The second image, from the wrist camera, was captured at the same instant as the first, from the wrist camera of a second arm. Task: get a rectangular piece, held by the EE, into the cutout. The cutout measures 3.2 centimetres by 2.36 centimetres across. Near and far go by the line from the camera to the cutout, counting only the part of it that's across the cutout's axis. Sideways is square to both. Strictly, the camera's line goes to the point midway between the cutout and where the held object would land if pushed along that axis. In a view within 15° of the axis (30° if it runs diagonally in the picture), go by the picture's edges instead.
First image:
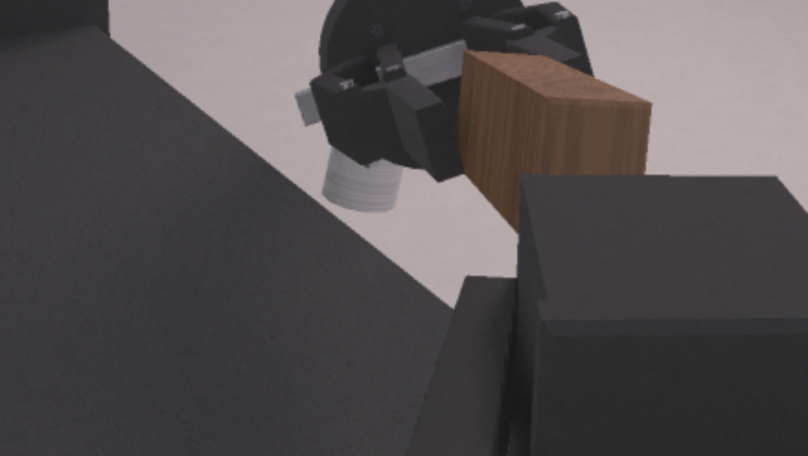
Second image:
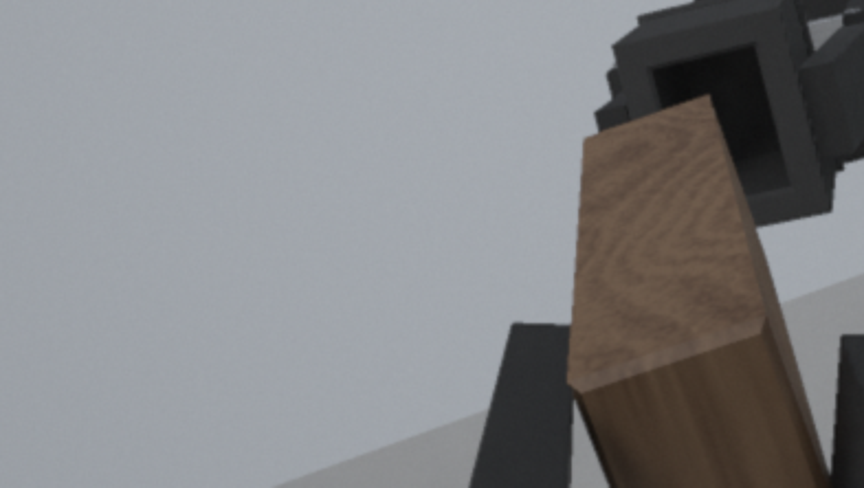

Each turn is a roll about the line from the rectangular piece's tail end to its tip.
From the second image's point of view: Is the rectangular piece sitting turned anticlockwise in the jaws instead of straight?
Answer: Yes

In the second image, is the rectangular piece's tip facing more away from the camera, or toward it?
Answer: Away

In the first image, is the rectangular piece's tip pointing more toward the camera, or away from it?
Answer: Toward
